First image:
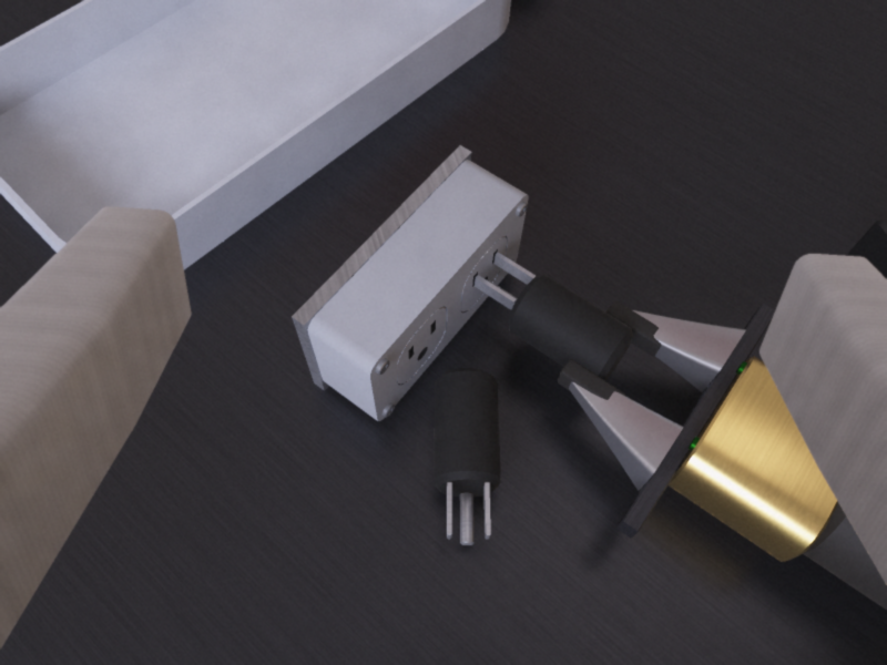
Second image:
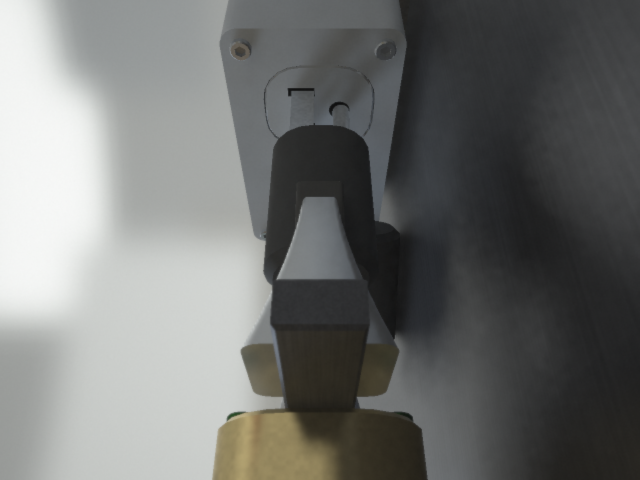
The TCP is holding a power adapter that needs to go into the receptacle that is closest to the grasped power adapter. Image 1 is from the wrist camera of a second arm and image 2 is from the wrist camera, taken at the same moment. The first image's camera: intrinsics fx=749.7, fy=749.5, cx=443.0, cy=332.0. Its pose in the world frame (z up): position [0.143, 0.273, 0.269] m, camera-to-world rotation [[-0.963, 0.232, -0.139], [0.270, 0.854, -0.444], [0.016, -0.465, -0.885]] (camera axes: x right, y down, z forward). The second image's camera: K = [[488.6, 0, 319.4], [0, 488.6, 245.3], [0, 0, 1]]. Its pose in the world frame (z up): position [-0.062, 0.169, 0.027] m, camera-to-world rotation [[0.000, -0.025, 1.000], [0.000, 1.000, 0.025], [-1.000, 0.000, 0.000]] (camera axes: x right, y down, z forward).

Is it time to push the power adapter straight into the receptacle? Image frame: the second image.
Yes. It's lined up and straight, so guide it straight in.

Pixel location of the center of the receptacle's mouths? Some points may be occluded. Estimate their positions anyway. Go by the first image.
(484, 275)

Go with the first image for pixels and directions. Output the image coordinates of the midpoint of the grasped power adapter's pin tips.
(484, 275)

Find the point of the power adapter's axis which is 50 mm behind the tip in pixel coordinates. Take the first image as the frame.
(596, 347)

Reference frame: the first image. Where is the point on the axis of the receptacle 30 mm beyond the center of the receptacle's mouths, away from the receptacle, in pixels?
(550, 317)

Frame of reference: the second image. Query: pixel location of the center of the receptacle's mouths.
(319, 110)

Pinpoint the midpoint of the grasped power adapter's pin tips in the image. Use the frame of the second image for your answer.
(320, 110)

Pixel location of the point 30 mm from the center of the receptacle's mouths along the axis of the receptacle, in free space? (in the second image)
(319, 185)

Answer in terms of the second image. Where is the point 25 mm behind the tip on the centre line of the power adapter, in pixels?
(320, 171)

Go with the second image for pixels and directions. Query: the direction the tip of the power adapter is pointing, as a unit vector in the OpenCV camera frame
[0.00, -0.81, 0.58]

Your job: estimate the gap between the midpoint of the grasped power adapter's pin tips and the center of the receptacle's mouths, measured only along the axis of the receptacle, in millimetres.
0 mm

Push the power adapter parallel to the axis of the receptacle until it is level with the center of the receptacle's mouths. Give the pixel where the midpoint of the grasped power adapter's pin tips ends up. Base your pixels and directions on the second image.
(320, 110)

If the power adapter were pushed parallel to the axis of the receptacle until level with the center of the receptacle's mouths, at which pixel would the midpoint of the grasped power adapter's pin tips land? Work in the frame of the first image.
(484, 275)

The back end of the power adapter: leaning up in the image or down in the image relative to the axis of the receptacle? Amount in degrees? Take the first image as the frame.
0 degrees
